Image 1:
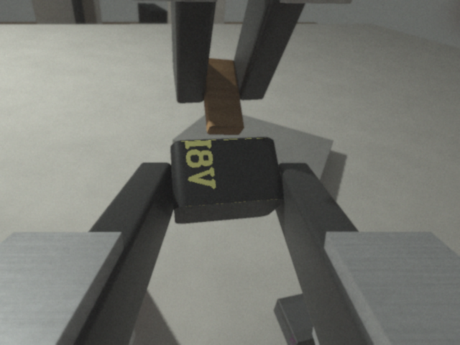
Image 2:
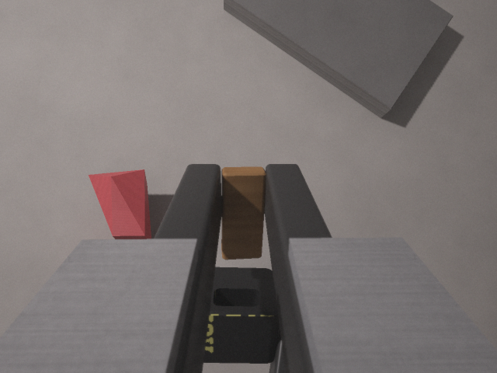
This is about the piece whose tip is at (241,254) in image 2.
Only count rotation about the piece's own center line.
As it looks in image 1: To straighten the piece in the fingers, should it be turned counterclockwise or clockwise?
Counterclockwise

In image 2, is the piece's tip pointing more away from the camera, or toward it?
Away

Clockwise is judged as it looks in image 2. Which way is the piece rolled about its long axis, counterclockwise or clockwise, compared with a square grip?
Counterclockwise

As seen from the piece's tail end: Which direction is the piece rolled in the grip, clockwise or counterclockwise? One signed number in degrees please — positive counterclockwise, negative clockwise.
7
